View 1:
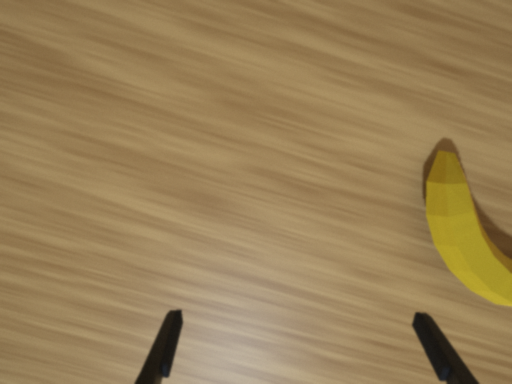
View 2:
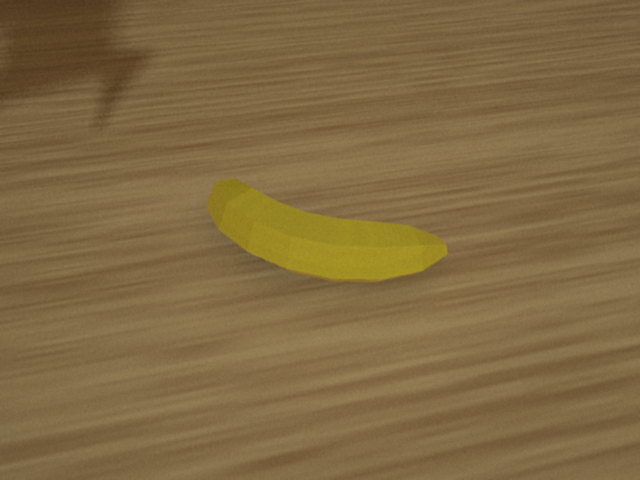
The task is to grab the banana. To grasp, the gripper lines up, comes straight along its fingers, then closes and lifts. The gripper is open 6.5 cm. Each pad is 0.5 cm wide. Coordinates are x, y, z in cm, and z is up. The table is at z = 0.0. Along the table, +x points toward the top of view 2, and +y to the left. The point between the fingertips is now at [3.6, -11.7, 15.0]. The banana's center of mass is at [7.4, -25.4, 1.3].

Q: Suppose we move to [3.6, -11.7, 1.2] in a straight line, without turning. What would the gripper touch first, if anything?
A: Nothing
